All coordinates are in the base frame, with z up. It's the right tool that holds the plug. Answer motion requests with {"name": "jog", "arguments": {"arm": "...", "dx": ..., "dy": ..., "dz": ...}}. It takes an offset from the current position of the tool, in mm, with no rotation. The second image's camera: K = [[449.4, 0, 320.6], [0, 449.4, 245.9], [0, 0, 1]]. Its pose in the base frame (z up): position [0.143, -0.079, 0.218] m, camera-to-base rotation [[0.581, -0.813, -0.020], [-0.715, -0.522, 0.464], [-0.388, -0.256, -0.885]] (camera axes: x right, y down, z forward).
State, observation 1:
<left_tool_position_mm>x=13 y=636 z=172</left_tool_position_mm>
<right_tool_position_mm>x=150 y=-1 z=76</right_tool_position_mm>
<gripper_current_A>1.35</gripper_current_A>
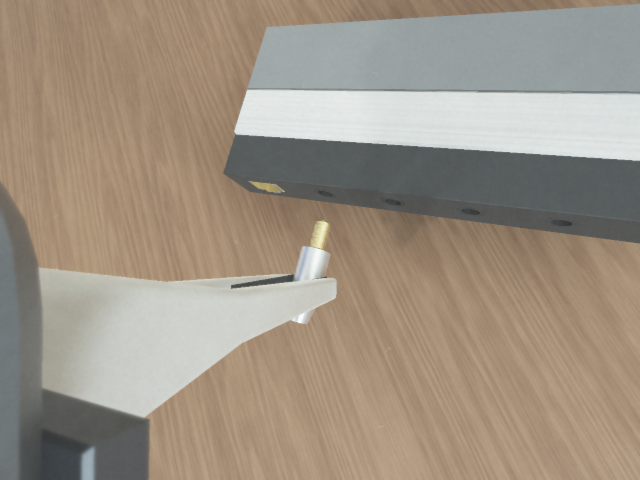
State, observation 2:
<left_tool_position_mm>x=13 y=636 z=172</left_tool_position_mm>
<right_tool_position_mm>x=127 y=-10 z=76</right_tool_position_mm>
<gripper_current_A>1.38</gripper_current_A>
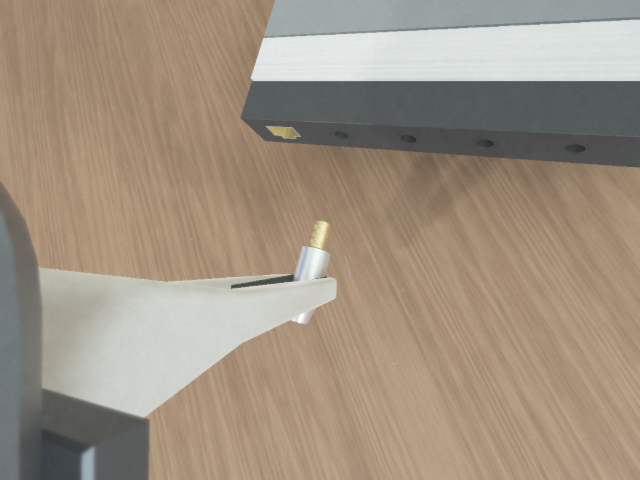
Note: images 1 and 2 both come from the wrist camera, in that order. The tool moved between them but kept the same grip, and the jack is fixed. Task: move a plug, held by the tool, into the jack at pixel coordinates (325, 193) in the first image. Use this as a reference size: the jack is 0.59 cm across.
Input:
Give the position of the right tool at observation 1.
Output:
x=150 y=-1 z=76

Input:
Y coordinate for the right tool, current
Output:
-10 mm

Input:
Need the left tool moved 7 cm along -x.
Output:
{"name": "jog", "arguments": {"arm": "left", "dx": -70, "dy": 0, "dz": 0}}
